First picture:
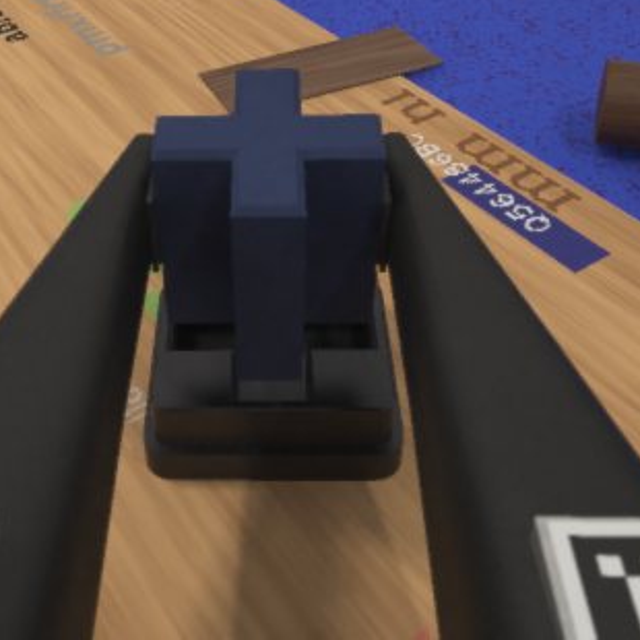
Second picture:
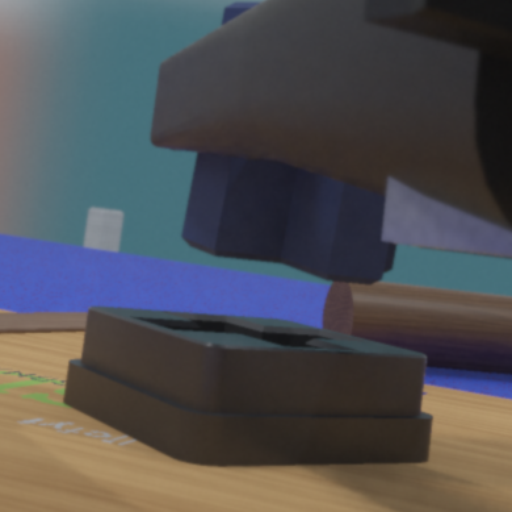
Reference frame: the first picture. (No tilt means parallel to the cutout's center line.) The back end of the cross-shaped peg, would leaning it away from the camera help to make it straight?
Yes

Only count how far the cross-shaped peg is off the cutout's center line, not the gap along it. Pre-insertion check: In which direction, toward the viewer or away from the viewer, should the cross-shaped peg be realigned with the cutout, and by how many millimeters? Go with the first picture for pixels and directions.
Away from the viewer, 8 mm

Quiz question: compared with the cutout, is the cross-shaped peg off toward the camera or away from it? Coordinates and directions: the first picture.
Toward it
